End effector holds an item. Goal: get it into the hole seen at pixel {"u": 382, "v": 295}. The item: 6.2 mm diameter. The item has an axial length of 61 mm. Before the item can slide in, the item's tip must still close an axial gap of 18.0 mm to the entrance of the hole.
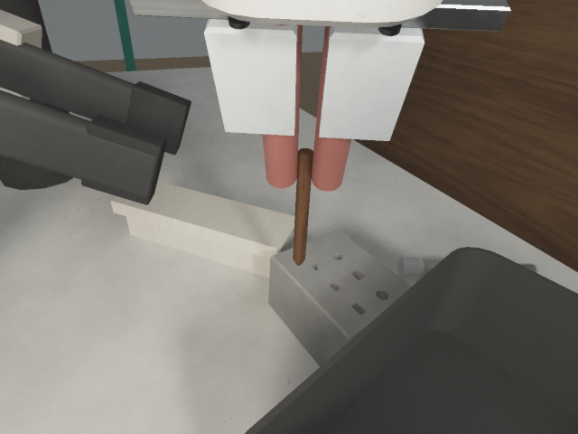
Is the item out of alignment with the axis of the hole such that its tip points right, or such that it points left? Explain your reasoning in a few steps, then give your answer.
Tip at (298, 264)
50 mm back along its center line: (304, 174)
If it were straight, that would be at (307, 175)
The difference has a component of 3.6 px left
At about 2.33 px/mm, that's 3.6 / 2.33 = 1.5 mm
Its back end leans asin(1.5 / 50) = 2° that way, so its tip points right
Final answer: right

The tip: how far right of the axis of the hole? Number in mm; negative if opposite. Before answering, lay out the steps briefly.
Tip at (298, 264), hole at (382, 295)
Gap along the axis ≈ 18.0 mm
Pushed straight in, it lands at (295, 289)
Its miss has a component of 85.8 px left
Scale that way ≈ 1.92 px/mm
Offset = 85.8 / 1.92 = 44.7 mm
Final answer: -44.7
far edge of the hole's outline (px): (382, 290)
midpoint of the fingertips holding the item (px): (304, 174)
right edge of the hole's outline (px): (388, 296)
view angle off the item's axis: 49 deg
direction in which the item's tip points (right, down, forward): [-0.03, 0.84, 0.54]
